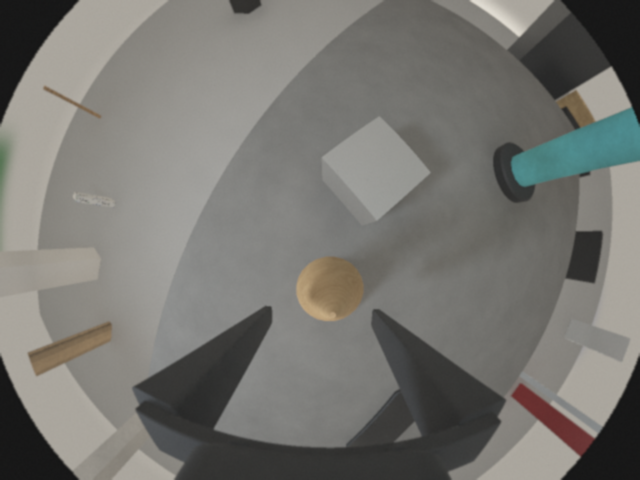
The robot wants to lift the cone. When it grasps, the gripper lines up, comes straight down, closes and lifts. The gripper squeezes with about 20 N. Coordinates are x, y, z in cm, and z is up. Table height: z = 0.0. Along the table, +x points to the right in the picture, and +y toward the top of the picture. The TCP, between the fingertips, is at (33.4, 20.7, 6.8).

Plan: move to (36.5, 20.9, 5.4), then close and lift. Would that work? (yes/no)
yes

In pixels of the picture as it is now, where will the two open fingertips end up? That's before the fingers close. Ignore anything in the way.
(313, 307) and (402, 307)
